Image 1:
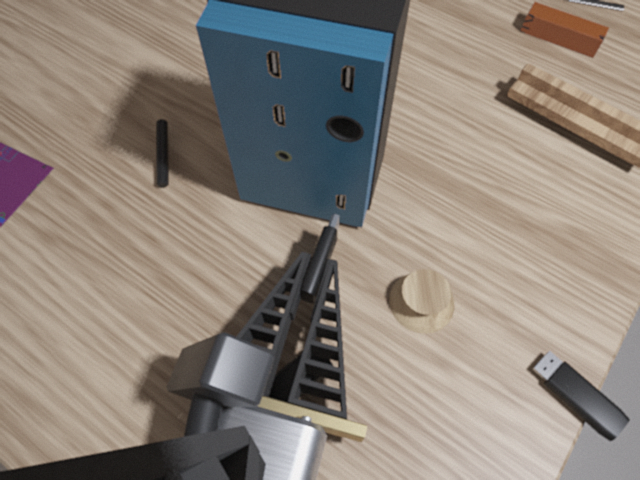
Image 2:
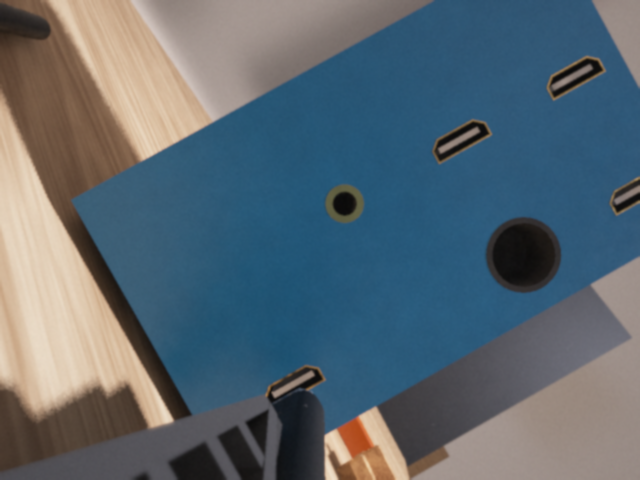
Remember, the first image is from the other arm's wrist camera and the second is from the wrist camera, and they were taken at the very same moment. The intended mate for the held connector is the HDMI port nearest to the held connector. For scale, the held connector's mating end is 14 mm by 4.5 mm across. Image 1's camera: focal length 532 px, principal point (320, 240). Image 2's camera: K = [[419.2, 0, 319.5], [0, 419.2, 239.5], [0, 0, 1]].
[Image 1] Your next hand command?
Swing the held connector's rear end 3 degrees right, pivoting on its tip. Move the held connector 1.6 mm to the near side. Then slide it straight in.
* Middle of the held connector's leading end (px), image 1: (335, 220)
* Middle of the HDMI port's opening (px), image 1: (340, 201)
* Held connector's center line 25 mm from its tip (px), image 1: (321, 257)
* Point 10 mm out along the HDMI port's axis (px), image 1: (336, 215)
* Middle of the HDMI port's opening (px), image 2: (293, 385)
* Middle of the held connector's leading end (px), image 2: (284, 408)
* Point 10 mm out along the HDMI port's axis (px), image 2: (291, 401)
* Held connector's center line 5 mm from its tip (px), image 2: (282, 417)
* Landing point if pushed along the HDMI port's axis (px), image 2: (287, 388)
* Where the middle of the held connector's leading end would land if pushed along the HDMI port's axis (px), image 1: (340, 203)
